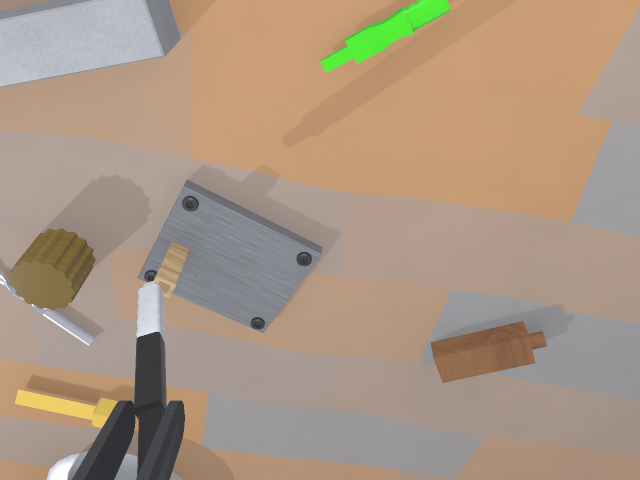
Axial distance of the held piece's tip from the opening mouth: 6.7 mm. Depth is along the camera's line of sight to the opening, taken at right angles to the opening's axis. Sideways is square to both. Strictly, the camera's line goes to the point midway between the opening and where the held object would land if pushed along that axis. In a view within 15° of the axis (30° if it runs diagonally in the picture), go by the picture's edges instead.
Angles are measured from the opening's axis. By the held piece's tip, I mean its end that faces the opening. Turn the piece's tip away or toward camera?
toward

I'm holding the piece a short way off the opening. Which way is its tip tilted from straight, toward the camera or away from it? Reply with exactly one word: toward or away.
away

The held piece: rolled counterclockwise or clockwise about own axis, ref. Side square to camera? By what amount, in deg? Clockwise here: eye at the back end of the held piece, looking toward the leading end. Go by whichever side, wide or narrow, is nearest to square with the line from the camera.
Hard to tell from this view: somewhere between 14.0 degrees counterclockwise and 45.0 degrees counterclockwise. A closer look or another angle would help.

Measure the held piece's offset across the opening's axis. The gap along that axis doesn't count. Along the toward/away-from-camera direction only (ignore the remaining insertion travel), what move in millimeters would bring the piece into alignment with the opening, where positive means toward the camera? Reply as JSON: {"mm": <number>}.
{"mm": -5.1}

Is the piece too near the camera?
Yes

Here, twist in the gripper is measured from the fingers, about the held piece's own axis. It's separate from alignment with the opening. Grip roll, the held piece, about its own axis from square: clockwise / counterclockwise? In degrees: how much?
Hard to tell from this view: probably between 13.0 degrees clockwise and 18.0 degrees counterclockwise. I'd look again from closer, or from another side.

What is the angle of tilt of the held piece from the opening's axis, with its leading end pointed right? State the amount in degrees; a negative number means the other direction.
-13.4

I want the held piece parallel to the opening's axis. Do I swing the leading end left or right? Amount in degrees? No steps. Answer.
right, 13.4 degrees

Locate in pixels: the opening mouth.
[163, 286]

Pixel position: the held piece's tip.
[151, 284]

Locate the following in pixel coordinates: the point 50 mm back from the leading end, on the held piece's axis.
[150, 379]

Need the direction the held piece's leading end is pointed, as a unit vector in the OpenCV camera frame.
[-0.25, -0.51, 0.82]

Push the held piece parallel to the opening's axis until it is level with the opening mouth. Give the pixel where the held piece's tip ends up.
[156, 273]

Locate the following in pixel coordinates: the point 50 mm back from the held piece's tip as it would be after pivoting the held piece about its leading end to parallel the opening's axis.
[103, 390]
